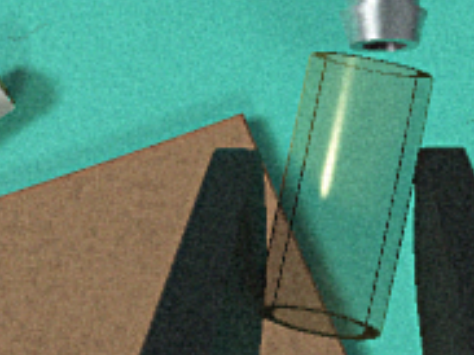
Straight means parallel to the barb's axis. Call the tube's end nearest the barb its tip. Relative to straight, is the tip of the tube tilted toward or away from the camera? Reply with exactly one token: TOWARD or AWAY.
TOWARD
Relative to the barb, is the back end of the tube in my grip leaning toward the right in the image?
No
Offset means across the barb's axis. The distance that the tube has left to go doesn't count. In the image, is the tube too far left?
Yes
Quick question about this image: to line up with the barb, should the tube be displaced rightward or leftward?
It should be displaced rightward.
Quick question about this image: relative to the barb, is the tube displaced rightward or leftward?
It's displaced leftward.
